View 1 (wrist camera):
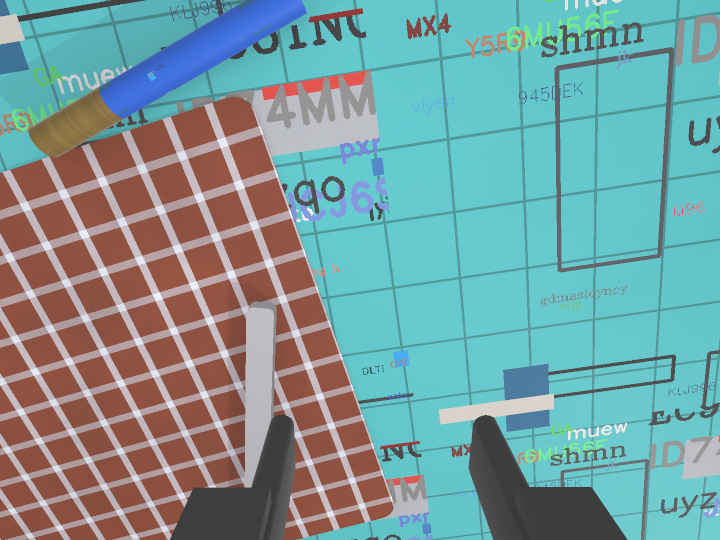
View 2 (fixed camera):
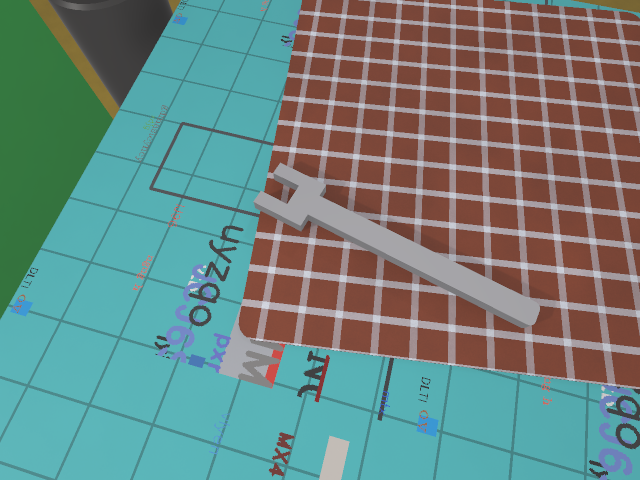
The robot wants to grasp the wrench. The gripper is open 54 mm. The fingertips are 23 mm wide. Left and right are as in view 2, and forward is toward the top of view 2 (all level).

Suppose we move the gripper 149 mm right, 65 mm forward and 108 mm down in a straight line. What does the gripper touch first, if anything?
The marker
